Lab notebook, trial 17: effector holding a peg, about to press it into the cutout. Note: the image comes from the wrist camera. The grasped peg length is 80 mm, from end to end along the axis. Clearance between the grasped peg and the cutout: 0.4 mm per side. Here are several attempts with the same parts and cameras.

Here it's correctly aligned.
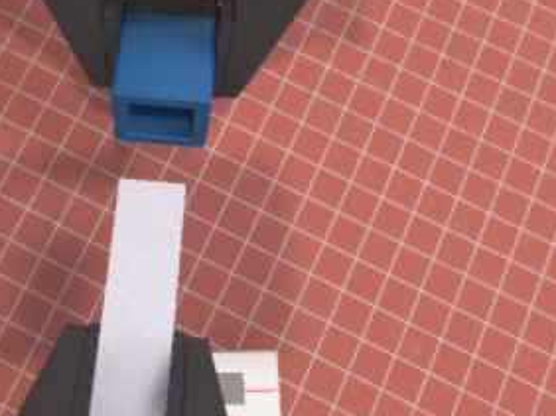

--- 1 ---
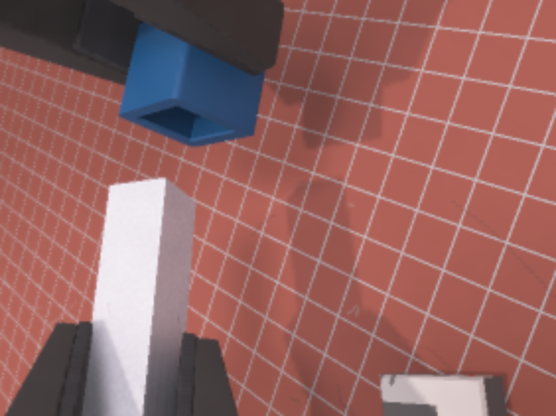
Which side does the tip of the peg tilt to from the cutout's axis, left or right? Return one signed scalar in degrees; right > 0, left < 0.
-6
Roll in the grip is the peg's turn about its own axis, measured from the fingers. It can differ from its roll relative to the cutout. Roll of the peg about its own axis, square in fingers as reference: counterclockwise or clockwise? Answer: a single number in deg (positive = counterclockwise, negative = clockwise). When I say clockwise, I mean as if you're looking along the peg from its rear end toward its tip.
+30
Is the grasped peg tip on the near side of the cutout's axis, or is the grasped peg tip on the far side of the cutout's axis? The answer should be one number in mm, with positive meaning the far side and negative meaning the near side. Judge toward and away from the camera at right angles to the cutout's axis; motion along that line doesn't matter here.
+6.2
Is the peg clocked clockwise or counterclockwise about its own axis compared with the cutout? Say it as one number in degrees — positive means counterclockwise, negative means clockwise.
-24
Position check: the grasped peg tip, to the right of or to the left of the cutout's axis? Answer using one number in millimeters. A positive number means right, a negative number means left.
-3.2
